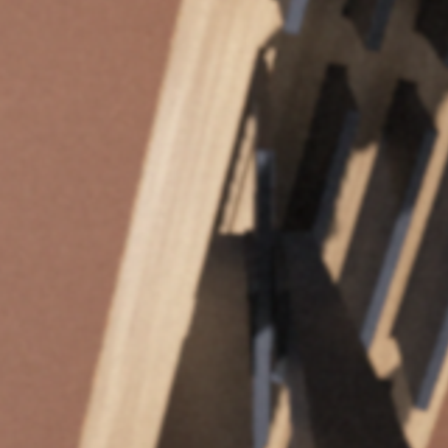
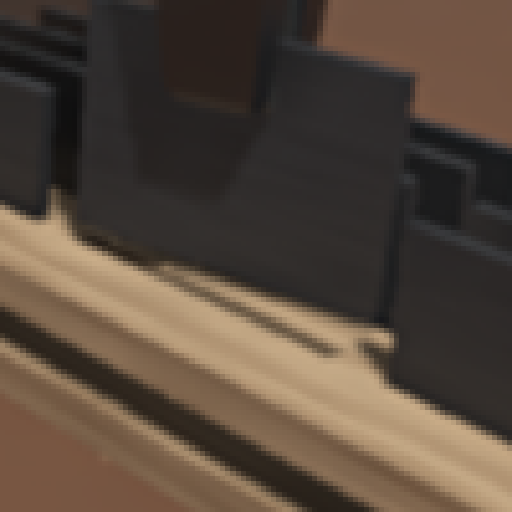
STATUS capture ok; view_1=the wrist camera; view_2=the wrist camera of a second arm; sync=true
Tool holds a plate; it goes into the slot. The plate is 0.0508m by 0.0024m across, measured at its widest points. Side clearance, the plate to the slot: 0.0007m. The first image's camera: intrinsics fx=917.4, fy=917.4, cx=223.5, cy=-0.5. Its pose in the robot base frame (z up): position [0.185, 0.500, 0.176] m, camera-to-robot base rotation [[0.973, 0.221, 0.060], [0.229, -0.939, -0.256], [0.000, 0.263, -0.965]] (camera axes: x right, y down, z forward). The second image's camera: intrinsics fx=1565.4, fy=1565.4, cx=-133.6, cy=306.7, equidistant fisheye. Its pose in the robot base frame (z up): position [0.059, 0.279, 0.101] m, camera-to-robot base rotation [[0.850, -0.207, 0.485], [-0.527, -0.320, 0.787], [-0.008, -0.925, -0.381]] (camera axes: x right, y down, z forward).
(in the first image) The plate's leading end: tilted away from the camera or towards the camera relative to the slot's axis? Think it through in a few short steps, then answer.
If it were straight, the plate would be seen about 27° from end-on
It's seen about 29° from end-on
Its rear end leans 29 - 27 = 2° away from the camera, so its leading end points towards the camera
=> towards

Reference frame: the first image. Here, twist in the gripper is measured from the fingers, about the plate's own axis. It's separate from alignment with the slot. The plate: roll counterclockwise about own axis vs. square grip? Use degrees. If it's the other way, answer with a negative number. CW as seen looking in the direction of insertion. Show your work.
Across its leading end, its midline runs from [252, 187] to [266, 187]
Square in the fingers, that would run from [252, 187] to [266, 187]
So it's rolled about 0°
=> 0

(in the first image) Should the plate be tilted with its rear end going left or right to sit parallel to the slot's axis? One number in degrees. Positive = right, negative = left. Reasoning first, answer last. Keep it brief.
Leading end at [259, 187]
30 mm back along its center line: [262, 285]
If it were straight, that would be at [266, 277]
The difference has a component of 4.5 px left
At about 6.57 px/mm, that's 4.5 / 6.57 = 0.7 mm
Its rear end leans asin(0.7 / 30) = 1° that way, so its leading end points right
=> 1

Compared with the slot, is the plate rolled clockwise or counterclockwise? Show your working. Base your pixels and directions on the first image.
Across its leading end, its midline runs from [252, 187] to [266, 187]
Matched to the slot, that would run from [252, 185] to [265, 188]
So it's rolled about 13° counterclockwise
=> counterclockwise
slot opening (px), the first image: [234, 179]
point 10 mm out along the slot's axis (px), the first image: [235, 205]
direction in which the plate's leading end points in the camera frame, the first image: [0.02, -0.31, 0.95]
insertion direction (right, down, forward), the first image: [0.00, -0.26, 0.96]
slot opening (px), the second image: [199, 290]
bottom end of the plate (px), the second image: [221, 270]
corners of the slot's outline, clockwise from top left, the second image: [73, 239], [92, 234], [345, 350], [325, 357]
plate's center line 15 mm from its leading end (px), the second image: [231, 170]
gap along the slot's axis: 2.0 mm
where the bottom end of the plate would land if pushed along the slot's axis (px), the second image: [220, 282]
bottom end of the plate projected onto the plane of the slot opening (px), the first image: [258, 182]
